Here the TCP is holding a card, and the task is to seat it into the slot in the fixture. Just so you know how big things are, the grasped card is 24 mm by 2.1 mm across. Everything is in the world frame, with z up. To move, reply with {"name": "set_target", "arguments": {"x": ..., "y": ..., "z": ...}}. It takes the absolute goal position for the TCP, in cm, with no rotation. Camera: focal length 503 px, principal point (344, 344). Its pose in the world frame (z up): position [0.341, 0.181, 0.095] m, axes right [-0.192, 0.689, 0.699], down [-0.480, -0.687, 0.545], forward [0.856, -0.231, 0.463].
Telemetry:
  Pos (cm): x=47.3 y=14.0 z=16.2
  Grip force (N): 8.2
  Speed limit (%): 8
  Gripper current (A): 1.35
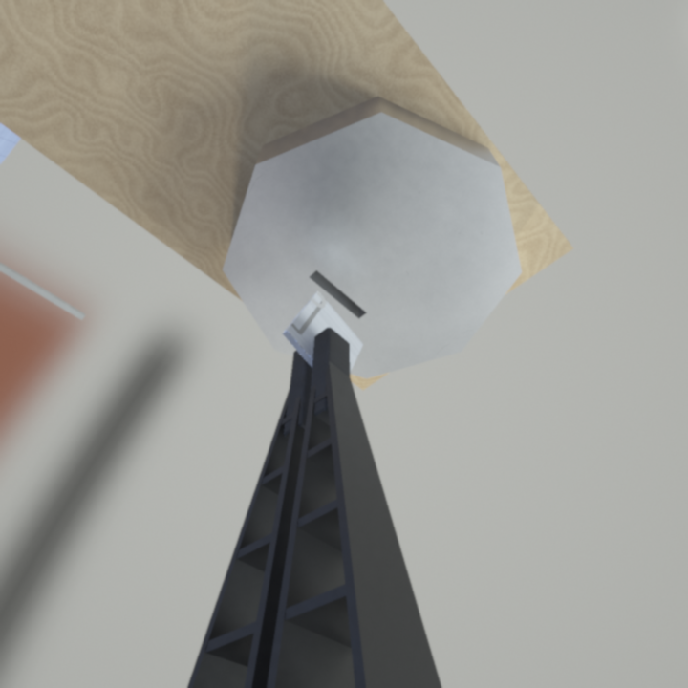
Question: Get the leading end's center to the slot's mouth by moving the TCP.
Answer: {"name": "set_target", "arguments": {"x": 48.7, "y": 14.4, "z": 16.2}}
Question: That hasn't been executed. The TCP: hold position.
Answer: {"name": "set_target", "arguments": {"x": 47.3, "y": 14.0, "z": 16.2}}
